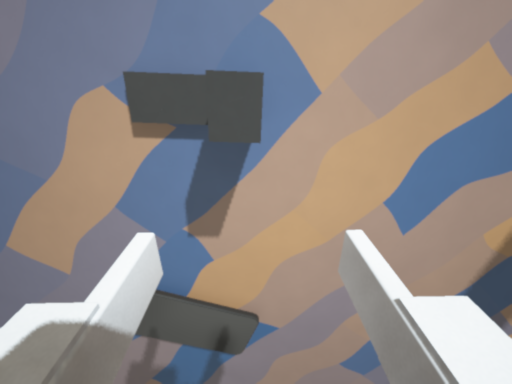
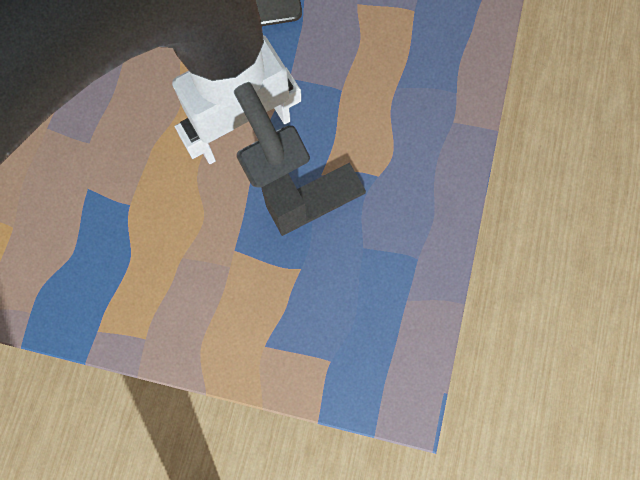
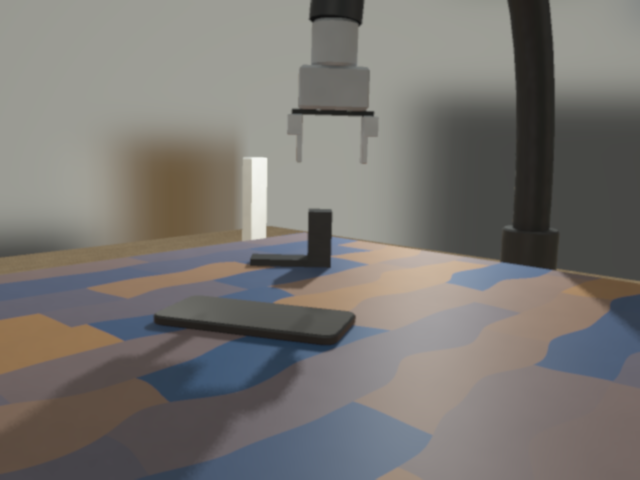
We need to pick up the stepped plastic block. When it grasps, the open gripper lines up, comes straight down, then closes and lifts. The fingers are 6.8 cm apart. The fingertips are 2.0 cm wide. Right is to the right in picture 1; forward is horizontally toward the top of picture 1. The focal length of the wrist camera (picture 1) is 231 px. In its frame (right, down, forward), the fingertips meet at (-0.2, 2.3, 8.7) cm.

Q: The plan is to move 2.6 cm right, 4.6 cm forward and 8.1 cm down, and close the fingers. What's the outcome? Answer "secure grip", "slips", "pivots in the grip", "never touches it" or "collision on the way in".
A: collision on the way in

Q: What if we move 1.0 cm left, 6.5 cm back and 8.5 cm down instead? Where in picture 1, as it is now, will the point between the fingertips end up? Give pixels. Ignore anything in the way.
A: (239, 248)

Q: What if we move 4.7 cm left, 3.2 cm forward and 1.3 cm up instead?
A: (69, 187)

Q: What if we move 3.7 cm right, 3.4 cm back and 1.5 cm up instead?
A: (348, 347)

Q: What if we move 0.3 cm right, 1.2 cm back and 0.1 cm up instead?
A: (258, 276)

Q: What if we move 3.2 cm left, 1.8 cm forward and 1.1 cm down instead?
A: (168, 197)

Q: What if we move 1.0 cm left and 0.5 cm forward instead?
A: (224, 240)
